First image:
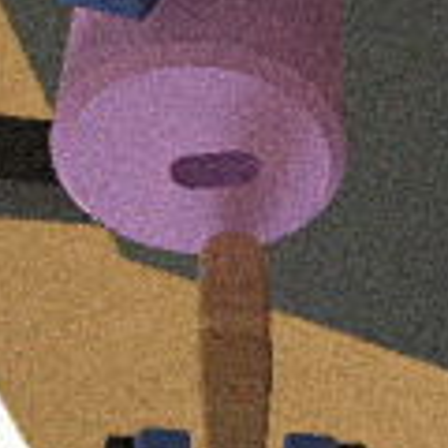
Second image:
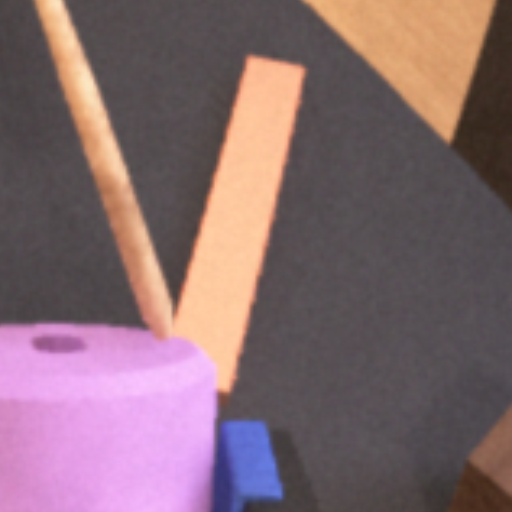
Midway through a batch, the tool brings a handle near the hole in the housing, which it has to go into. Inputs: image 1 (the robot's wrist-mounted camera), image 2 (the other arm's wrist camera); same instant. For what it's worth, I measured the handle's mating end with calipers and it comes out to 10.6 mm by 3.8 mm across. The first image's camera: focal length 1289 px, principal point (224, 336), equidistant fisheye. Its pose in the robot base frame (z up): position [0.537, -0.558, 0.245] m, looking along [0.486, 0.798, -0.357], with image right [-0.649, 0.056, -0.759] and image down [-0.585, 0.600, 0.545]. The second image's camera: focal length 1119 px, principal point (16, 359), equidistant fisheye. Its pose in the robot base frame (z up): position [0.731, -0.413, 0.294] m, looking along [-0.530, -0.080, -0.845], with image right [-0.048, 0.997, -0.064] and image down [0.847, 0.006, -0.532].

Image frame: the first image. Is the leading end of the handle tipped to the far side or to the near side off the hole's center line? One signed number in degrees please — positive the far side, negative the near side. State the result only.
19
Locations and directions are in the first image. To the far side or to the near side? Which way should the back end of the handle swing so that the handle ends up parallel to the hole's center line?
far side
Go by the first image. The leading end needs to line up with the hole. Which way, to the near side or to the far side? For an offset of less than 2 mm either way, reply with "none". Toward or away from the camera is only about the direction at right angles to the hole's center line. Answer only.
near side
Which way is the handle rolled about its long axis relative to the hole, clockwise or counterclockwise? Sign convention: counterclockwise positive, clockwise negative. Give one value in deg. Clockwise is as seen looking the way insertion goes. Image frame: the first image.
-13
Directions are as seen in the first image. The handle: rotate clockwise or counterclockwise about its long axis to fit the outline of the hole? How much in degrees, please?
13° counterclockwise
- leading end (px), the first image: (233, 239)
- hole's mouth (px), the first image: (215, 170)
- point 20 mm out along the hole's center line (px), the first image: (209, 272)
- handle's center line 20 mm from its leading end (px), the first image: (233, 307)
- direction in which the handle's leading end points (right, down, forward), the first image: [0.01, -0.56, 0.83]
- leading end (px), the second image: (166, 336)
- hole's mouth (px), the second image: (58, 343)
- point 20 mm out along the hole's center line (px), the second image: (58, 199)
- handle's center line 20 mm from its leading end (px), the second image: (119, 201)
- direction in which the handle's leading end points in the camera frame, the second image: [0.33, 0.94, 0.10]
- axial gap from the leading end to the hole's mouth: 1 mm
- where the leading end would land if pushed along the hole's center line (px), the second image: (165, 341)
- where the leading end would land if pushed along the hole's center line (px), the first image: (233, 236)
